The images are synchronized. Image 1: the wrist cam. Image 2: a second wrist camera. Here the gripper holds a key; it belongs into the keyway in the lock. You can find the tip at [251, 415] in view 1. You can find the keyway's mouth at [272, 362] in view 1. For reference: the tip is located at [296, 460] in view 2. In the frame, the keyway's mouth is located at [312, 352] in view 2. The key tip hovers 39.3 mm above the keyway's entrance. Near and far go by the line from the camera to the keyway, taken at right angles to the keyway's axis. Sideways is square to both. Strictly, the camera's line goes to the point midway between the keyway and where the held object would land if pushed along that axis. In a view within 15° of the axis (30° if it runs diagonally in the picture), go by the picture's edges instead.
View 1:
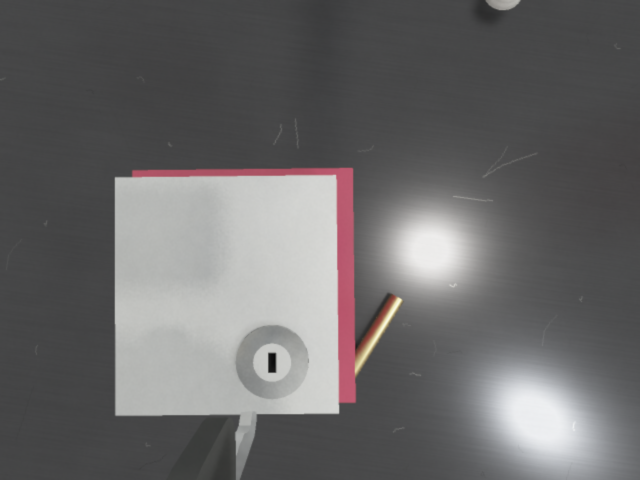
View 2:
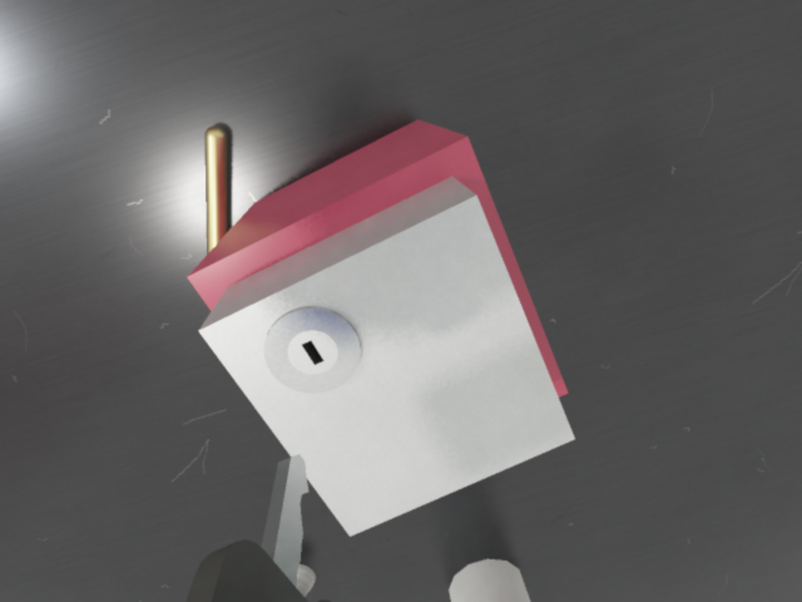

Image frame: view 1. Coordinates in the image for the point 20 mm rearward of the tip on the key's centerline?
[230, 466]
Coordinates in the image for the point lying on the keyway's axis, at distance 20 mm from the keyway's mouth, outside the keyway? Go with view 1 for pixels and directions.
[263, 384]
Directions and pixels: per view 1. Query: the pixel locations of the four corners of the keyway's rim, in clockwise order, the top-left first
[267, 352], [276, 352], [276, 372], [267, 372]
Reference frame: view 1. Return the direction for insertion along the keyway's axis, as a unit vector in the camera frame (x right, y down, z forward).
[0.00, 0.01, 1.00]
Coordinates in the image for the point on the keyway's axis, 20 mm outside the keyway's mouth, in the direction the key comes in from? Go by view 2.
[306, 398]
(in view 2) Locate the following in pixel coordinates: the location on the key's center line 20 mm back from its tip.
[280, 559]
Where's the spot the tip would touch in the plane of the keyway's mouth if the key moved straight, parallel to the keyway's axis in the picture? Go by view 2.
[312, 352]
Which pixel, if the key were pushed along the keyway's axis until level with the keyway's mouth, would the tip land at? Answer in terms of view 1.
[272, 362]
